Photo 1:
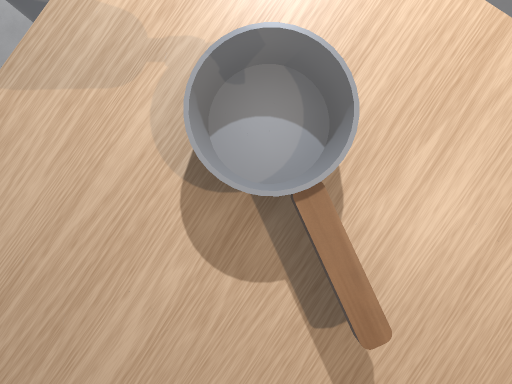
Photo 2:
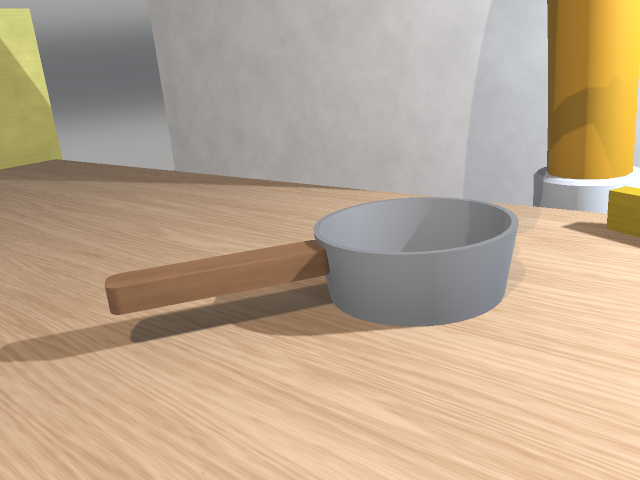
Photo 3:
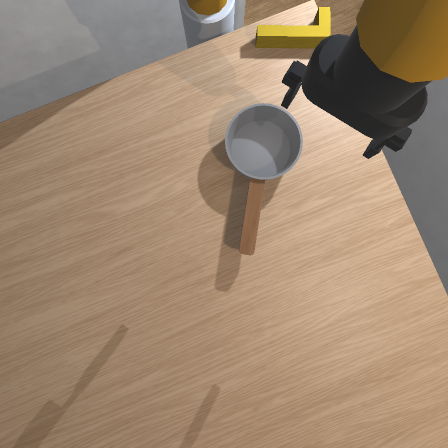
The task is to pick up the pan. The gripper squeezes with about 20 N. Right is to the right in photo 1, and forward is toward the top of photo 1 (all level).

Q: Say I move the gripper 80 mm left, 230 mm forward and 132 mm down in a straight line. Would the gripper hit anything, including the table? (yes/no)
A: no
